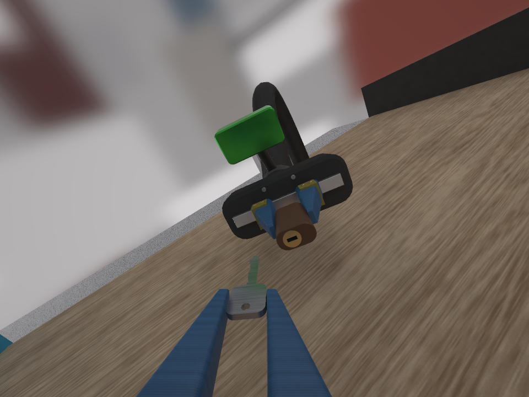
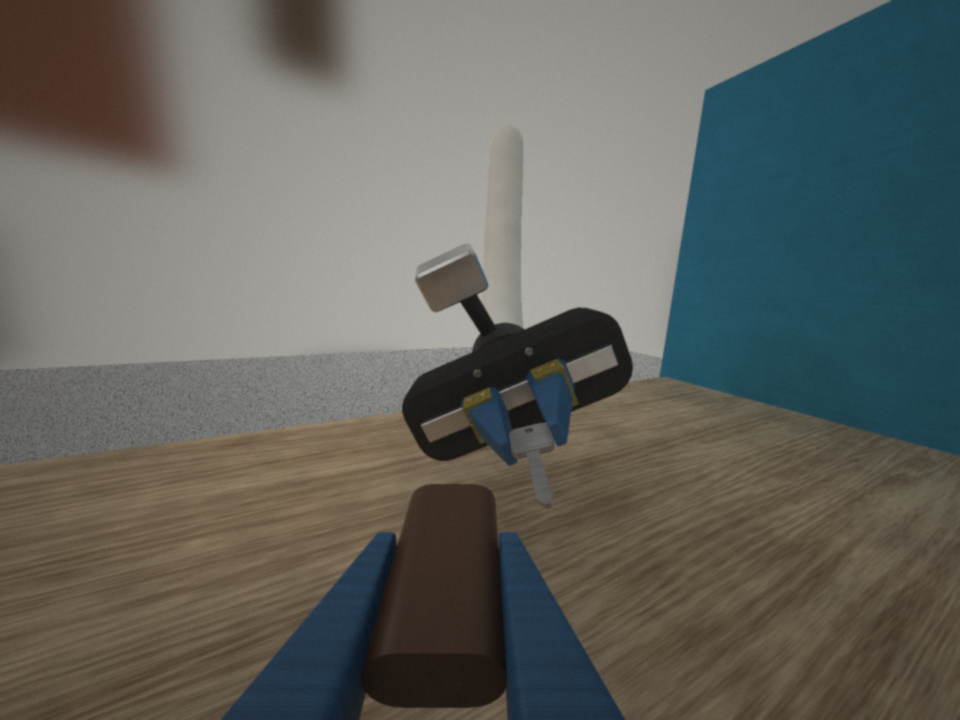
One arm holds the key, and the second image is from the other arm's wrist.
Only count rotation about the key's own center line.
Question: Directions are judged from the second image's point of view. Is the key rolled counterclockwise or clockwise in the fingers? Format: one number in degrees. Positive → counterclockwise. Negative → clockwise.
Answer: -9
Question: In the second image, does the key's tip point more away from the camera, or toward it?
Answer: toward
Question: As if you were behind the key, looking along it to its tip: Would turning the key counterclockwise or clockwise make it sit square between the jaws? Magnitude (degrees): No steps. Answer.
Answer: 9° clockwise
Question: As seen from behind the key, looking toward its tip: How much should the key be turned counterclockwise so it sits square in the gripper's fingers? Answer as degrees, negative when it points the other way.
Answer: -9
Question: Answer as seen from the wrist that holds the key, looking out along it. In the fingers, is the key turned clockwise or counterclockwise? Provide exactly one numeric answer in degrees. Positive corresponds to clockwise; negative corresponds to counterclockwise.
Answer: -9
